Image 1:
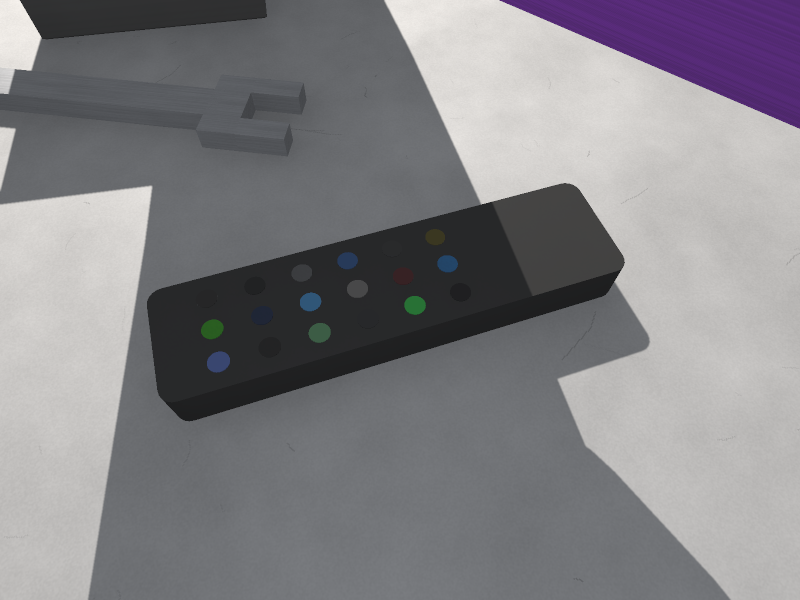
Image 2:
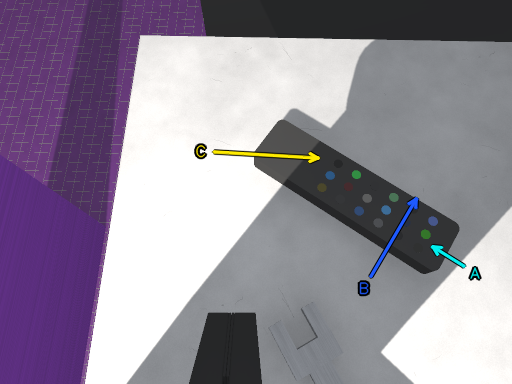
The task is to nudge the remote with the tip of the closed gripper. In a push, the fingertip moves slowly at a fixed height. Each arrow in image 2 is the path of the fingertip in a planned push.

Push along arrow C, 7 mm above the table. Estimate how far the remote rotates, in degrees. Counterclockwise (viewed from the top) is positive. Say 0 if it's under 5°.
-13
